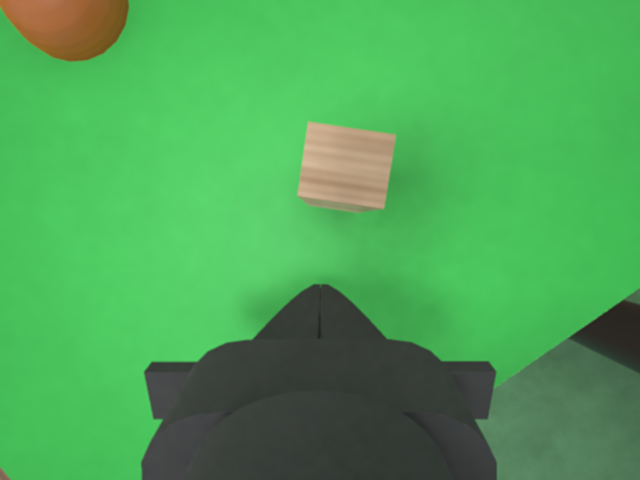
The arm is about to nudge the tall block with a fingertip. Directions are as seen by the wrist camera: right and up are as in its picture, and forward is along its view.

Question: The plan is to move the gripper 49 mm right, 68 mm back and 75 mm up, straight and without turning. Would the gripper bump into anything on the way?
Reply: Yes.
